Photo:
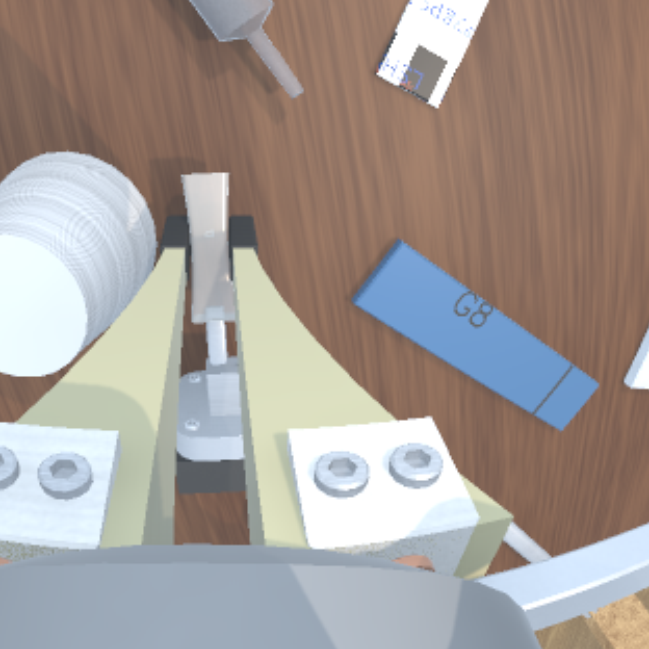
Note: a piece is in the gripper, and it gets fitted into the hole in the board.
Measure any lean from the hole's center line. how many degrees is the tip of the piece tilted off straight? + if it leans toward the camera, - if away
+11°

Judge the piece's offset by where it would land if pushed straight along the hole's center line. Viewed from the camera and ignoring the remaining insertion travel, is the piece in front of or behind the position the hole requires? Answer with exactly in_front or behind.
in_front

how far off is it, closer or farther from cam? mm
closer, 3.2 mm

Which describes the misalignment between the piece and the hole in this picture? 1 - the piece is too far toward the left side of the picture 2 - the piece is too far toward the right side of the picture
1

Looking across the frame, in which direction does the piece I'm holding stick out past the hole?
To the left.

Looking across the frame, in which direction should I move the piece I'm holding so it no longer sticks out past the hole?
To the right.
